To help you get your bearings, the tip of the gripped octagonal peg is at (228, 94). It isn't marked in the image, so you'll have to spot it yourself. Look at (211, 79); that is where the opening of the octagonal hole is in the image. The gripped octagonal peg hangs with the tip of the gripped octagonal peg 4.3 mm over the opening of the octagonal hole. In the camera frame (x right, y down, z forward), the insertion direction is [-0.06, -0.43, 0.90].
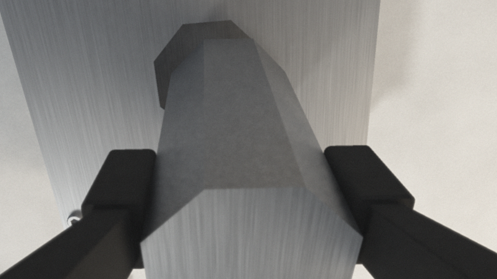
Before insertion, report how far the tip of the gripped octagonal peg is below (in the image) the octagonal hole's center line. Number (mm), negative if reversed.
4
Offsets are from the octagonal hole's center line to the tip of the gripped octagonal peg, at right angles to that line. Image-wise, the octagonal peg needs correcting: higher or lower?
Higher
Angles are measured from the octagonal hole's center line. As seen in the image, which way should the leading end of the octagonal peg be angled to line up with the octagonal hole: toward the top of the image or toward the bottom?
bottom
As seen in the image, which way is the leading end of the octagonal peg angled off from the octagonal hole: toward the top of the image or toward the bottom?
top
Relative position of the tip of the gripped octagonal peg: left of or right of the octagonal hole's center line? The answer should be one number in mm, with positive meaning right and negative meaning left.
5
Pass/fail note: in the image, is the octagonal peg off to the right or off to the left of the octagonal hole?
Off to the right
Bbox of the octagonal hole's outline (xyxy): [154, 20, 266, 132]
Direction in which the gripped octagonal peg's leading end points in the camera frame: [-0.03, -0.56, 0.83]
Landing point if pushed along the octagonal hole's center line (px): (226, 90)
